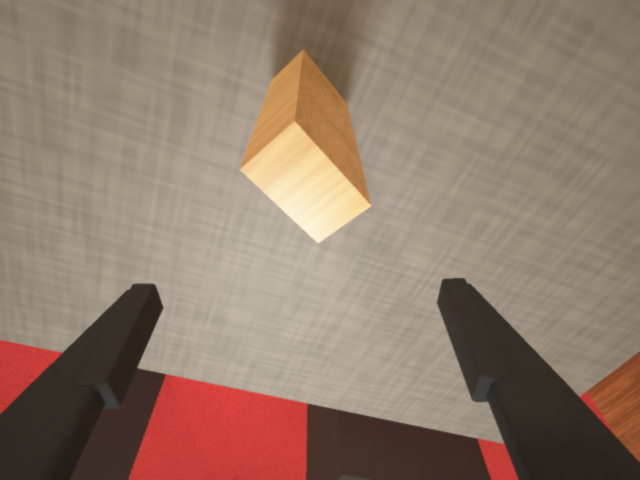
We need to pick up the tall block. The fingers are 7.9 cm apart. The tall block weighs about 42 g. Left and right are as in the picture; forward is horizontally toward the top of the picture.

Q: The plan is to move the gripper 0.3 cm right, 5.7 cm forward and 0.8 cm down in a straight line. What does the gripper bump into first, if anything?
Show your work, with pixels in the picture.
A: Path of the gripper's tip: [299, 293] to [305, 71]
Height above the table: 11.9 cm to 11.2 cm
Nothing is in the way.
Answer: Nothing
